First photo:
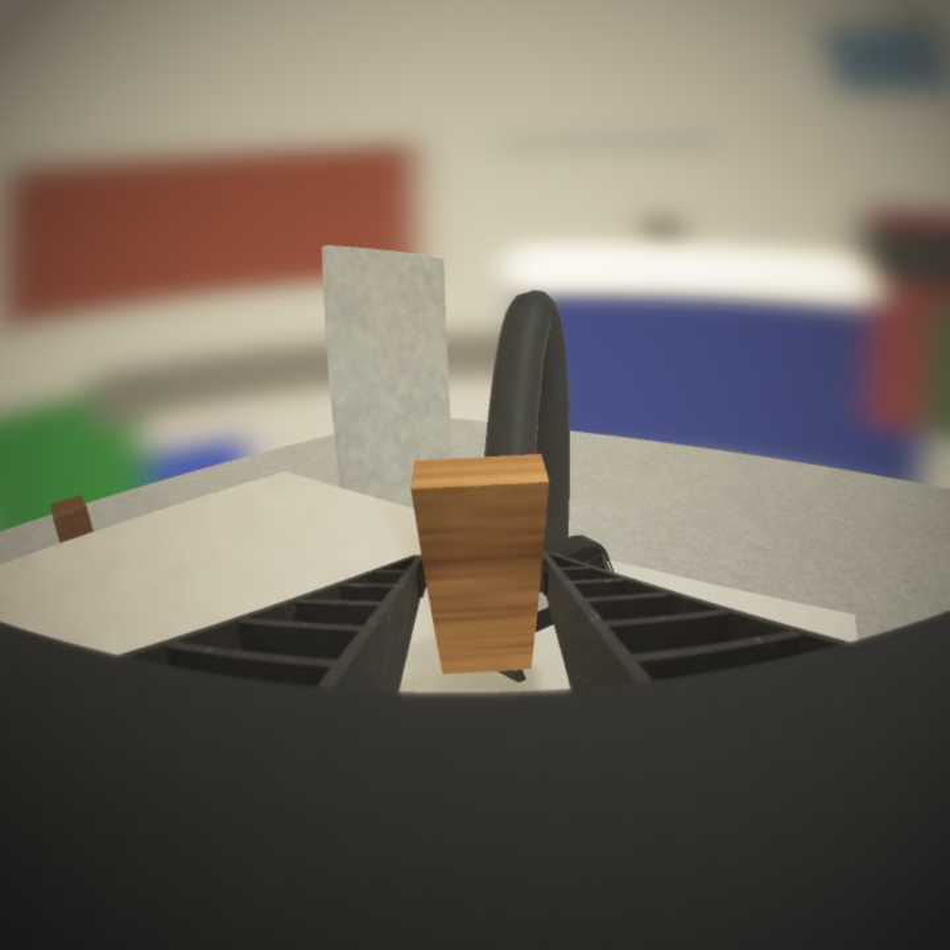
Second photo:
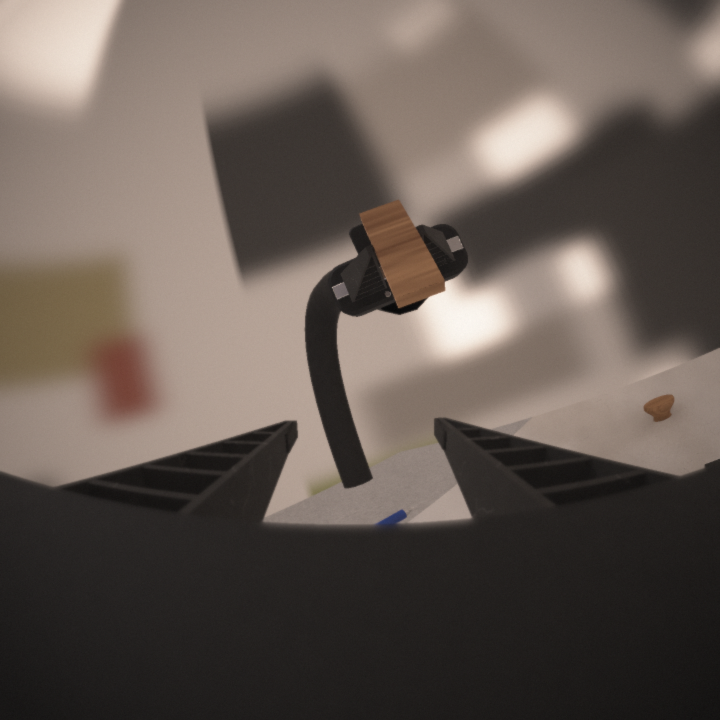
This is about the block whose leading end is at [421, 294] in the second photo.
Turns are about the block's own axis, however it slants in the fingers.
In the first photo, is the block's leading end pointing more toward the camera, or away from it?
away
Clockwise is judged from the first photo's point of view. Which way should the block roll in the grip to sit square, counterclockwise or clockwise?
clockwise
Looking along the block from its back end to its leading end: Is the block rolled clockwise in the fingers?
no
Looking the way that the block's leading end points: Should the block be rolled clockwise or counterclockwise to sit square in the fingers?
clockwise
